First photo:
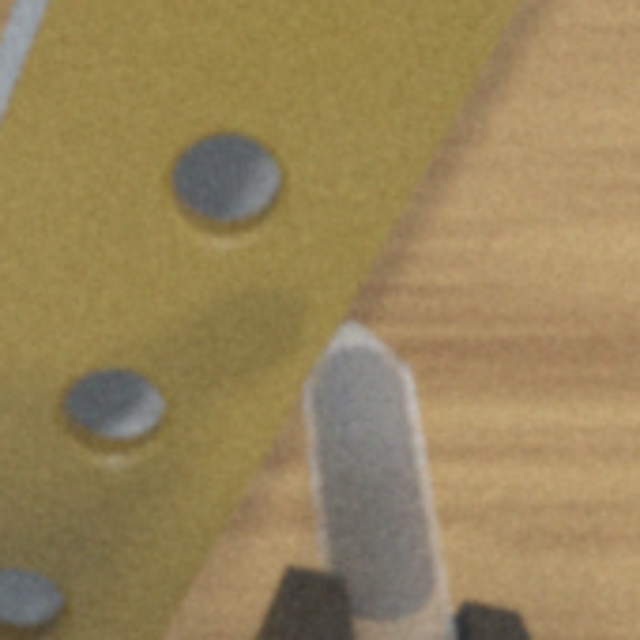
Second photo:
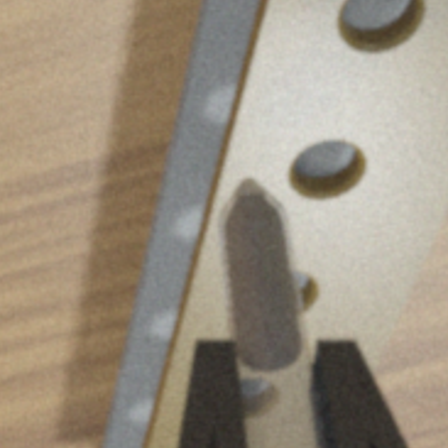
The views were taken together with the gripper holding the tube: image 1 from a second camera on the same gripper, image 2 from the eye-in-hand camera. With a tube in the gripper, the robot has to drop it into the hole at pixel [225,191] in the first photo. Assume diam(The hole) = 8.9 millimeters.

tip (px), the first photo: (350, 333)
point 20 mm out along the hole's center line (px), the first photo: (223, 312)
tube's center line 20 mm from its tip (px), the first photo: (372, 495)
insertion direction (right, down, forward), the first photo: [0.04, -0.62, 0.78]
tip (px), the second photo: (247, 184)
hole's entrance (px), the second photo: (327, 170)
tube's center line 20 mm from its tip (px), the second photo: (261, 289)
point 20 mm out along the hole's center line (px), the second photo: (356, 278)
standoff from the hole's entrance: 8 mm
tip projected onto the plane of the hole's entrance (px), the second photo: (239, 142)
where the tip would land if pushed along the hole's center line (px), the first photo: (346, 285)

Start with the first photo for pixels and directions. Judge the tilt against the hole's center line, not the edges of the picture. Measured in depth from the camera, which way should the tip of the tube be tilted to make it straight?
Away from the camera

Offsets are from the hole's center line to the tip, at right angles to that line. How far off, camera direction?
9 mm too far from the camera.

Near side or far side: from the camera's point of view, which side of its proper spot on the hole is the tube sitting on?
Far side

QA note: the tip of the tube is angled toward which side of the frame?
Left

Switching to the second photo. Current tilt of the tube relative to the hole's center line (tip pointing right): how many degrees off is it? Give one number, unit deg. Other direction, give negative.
2

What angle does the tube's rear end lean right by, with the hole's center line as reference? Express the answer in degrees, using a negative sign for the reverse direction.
-2
